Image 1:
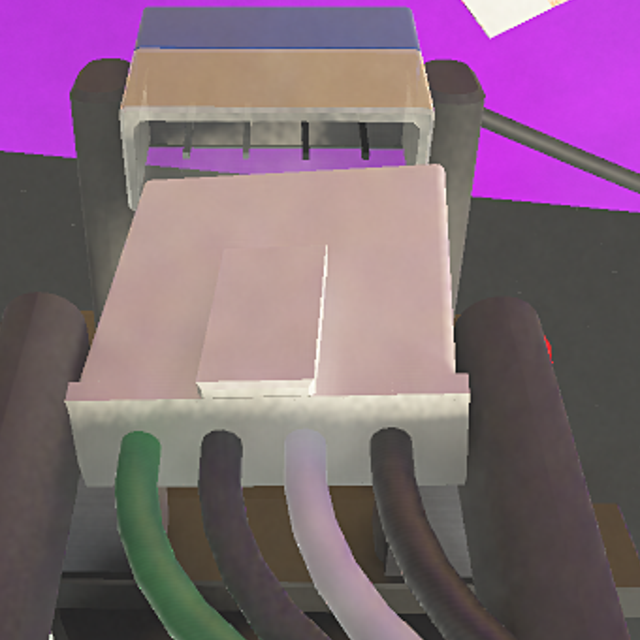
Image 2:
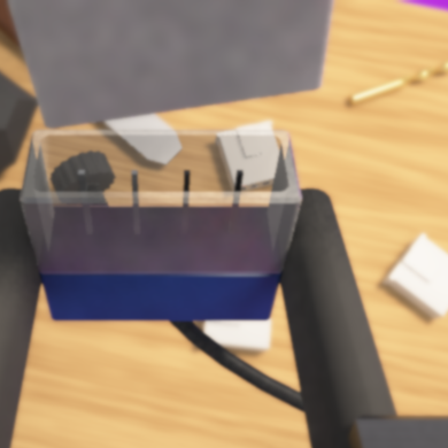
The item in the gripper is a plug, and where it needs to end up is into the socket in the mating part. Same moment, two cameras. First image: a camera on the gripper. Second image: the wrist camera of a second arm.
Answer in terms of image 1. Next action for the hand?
Tilt the plug's back end 5° right, pivoting on its leading end. Twist it 7° clockwise, as seen from its back end. Shift the plug 1.8 mm left and 0.7 mm away from the camera. Then guide it straight in.

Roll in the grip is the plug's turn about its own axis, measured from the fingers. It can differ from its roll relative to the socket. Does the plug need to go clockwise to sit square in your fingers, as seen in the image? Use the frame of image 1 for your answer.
Yes

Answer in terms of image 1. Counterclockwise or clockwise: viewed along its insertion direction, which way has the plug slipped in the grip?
It has slipped counterclockwise in the grip.
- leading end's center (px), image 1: [294, 211]
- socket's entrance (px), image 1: [275, 164]
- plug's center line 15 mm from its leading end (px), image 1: [280, 313]
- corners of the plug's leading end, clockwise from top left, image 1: [143, 178], [444, 161], [443, 243], [160, 256]
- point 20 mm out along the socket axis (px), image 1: [275, 287]
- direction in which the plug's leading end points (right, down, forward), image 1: [0.11, -0.71, 0.70]
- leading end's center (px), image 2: [178, 84]
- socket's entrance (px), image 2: [160, 162]
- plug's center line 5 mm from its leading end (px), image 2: [175, 39]
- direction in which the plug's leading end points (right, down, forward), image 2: [0.08, 0.60, 0.80]
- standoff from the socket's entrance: 9.6 mm
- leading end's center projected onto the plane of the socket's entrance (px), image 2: [176, 157]
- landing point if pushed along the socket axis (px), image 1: [293, 157]
